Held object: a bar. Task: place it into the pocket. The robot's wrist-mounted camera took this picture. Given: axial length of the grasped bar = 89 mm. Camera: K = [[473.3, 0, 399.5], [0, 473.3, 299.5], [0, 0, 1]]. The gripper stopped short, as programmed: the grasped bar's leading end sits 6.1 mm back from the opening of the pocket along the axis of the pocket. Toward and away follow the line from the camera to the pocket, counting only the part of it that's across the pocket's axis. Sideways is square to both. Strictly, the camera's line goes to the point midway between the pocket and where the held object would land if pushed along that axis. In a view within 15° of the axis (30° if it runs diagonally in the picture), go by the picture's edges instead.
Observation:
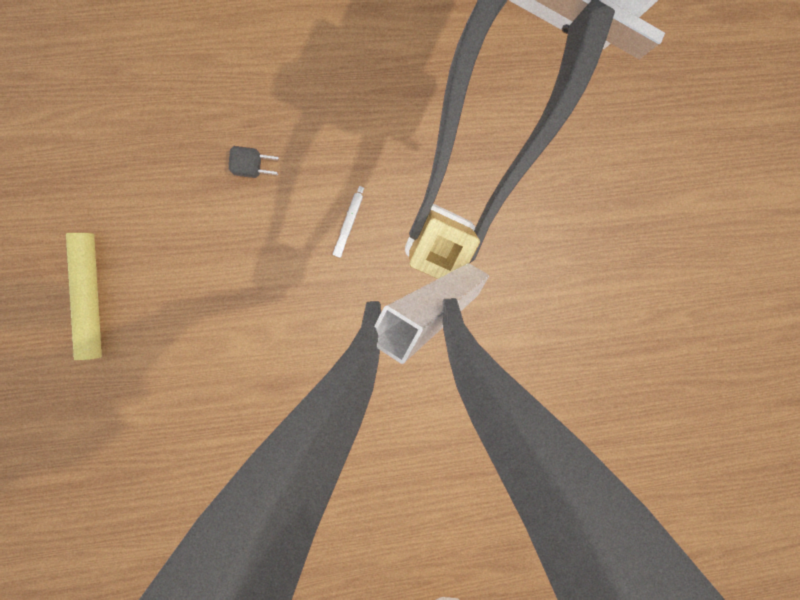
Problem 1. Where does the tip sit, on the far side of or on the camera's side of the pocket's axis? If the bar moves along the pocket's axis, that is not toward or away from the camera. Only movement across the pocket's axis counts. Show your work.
Tip at (472, 279), pocket at (444, 253)
Gap along the axis ≈ 6.1 mm
Pushed straight in, it lands at (470, 275)
Its miss has a component of 29.8 px away from the camera
Scale that way ≈ 2.36 px/mm
Offset = 29.8 / 2.36 = 12.6 mm
Final answer: far side
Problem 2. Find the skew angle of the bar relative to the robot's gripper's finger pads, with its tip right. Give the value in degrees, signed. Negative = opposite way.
+19
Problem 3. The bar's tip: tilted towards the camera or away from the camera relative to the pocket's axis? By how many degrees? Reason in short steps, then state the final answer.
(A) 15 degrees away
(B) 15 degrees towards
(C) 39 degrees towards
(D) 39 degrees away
Tip at (472, 279)
50 mm back along its center line: (439, 302)
If it were straight, that would be at (494, 330)
The difference has a component of 40.8 px towards the camera
At about 3.08 px/mm, that's 40.8 / 3.08 = 13.2 mm
Its rear end leans asin(13.2 / 50) = 15° that way, so its tip points away from the camera
Final answer: A
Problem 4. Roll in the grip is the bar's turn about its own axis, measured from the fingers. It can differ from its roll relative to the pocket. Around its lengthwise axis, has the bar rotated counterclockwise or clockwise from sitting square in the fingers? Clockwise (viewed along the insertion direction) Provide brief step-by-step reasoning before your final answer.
Across its tip, its midline runs from (461, 273) to (483, 286)
Square in the fingers, that would run from (460, 279) to (485, 279)
So it's rolled about 30° clockwise
Final answer: clockwise
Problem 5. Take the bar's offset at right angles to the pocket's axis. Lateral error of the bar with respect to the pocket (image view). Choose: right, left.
Right
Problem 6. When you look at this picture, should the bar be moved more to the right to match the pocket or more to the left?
left
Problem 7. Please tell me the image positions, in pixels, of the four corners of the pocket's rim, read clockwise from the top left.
(437, 234), (463, 246), (450, 271), (425, 260)
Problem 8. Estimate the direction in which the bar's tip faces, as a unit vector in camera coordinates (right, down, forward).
[0.34, -0.18, 0.92]
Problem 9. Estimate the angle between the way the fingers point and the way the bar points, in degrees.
21
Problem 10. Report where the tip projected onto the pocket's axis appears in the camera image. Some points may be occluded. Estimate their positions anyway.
(445, 257)
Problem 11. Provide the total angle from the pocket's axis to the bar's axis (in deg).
21
